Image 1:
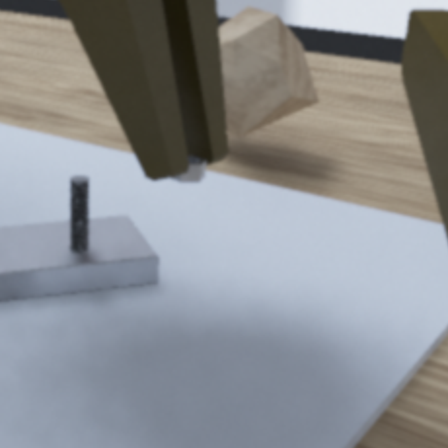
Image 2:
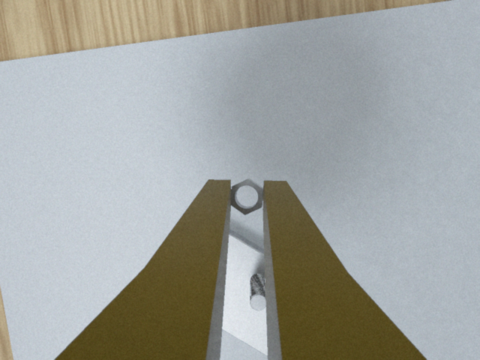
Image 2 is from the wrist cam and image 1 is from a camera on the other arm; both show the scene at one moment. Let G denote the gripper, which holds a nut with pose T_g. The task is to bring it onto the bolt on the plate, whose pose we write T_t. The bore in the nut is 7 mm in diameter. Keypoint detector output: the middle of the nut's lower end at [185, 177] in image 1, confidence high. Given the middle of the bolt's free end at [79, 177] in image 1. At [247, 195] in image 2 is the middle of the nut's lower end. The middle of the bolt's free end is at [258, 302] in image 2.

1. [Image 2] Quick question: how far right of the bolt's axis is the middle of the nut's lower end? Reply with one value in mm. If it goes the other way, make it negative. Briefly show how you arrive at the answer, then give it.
Leading end at [247, 195], bolt at [258, 302]
Gap along the axis ≈ 8.1 mm
Pushed straight on, it lands at [247, 192]
Its miss has a component of 10.8 px left
Scale that way ≈ 2.95 px/mm
Offset = 10.8 / 2.95 = 3.7 mm
Answer: -3.7

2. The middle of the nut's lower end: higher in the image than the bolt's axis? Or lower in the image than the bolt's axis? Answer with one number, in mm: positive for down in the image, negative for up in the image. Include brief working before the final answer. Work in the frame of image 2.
Leading end at [247, 195], bolt at [258, 302]
Gap along the axis ≈ 8.1 mm
Pushed straight on, it lands at [247, 192]
Its miss has a component of 110.4 px up in the image
Scale that way ≈ 2.9 px/mm
Offset = 110.4 / 2.9 = 38.1 mm
Answer: -38.1
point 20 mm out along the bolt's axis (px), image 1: [79, 112]
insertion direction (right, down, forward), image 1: [-0.02, 0.99, 0.14]
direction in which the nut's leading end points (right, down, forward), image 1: [-0.09, 0.99, 0.11]
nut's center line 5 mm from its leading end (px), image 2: [246, 197]
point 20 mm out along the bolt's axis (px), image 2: [259, 330]
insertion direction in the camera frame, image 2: [0.03, -0.09, 1.00]
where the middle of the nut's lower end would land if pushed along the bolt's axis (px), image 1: [185, 206]
